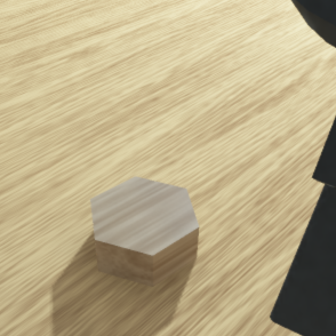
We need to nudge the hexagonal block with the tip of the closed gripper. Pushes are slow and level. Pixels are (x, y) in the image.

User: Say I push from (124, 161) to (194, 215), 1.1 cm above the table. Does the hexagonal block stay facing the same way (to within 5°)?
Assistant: No
